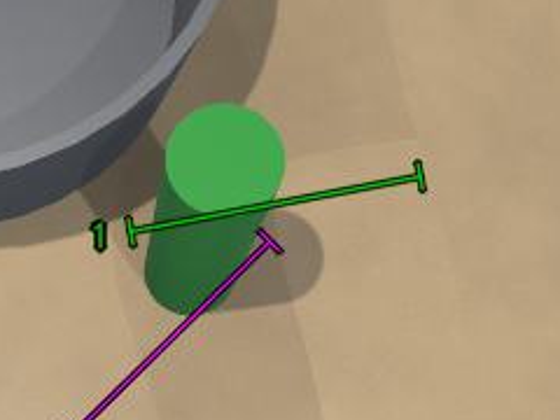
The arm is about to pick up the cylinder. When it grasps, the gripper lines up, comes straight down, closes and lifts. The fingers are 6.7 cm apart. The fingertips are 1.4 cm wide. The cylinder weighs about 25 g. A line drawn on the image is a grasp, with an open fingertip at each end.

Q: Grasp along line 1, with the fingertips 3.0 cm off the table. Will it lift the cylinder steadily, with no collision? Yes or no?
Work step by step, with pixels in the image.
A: Open fingertips: (130, 231) and (420, 176)
Way in: clear.
The fingers overlap it by 3.4 cm from their tips.
Width at the pads: 2.2 cm
Once gripped, the pads press on it head-on.
Weight: about 25 g
Center of mass: (205, 223), 0.2 cm horizontally from the middle of where it's gripped
The pads can hold that.
Answer: Yes
